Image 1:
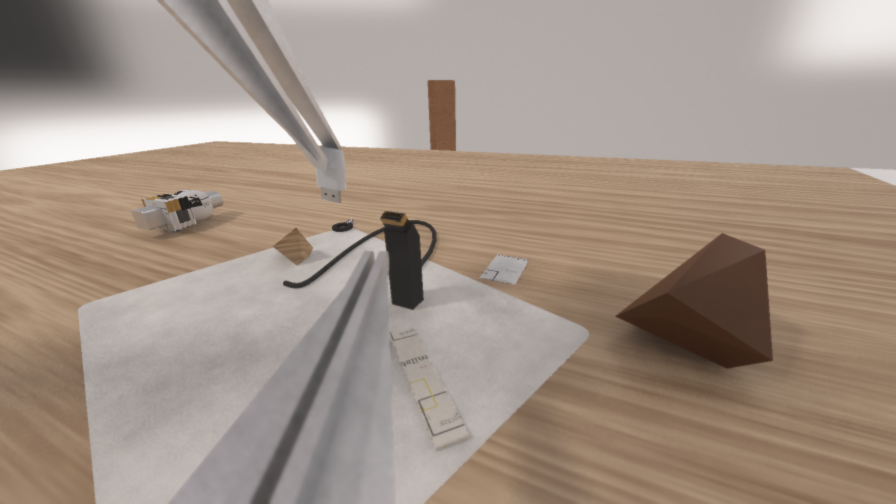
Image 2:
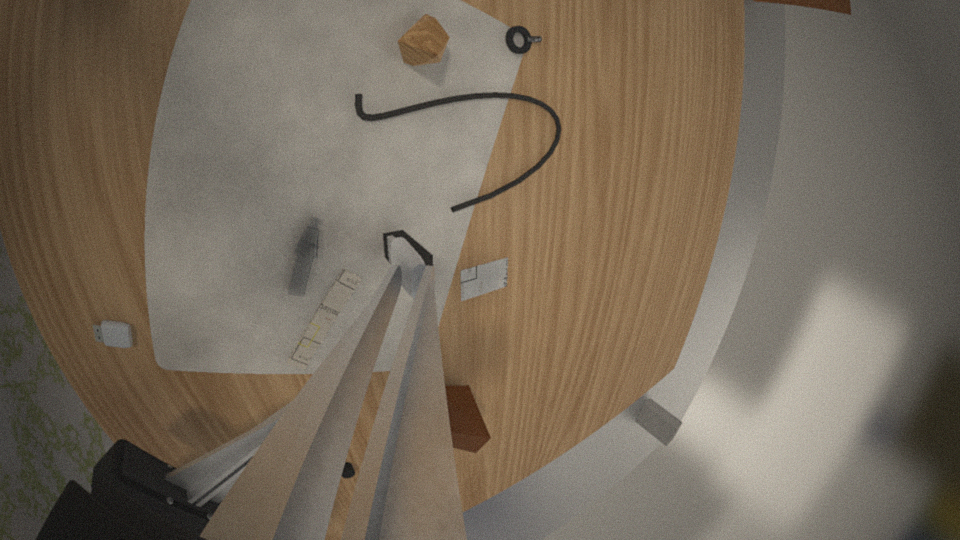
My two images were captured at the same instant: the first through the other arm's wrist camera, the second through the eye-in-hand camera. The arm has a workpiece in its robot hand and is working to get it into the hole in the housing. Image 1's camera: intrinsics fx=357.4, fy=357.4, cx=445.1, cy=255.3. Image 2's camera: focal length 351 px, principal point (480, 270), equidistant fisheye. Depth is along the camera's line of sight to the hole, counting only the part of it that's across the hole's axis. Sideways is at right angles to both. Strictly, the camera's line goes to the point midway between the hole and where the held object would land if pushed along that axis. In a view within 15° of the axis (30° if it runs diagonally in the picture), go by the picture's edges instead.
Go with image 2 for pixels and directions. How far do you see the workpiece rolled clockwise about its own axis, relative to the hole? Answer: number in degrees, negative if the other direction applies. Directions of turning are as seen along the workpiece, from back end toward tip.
0

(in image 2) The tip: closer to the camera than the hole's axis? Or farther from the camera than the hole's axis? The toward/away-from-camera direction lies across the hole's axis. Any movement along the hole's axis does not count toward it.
closer

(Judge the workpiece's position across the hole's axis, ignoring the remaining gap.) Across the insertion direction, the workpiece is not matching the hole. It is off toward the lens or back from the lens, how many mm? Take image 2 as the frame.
Toward the lens, 26.7 mm.

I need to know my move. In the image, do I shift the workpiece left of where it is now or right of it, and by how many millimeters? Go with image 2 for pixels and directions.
Right of it, 21.6 mm

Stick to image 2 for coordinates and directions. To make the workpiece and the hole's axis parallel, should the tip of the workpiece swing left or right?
right

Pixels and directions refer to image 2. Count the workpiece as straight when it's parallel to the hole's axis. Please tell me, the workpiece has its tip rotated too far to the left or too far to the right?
Too far to the left.
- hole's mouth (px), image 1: (392, 216)
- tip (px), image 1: (332, 200)
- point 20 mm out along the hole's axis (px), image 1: (380, 195)
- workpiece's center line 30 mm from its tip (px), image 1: (329, 153)
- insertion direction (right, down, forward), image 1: [0.26, 0.56, 0.78]
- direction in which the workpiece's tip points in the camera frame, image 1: [-0.08, 0.89, 0.45]
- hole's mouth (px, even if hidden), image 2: (419, 288)
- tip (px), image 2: (392, 248)
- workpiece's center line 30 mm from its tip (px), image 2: (417, 279)
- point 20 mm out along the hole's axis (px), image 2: (414, 307)
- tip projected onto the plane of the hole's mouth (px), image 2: (400, 233)
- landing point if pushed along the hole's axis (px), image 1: (347, 220)
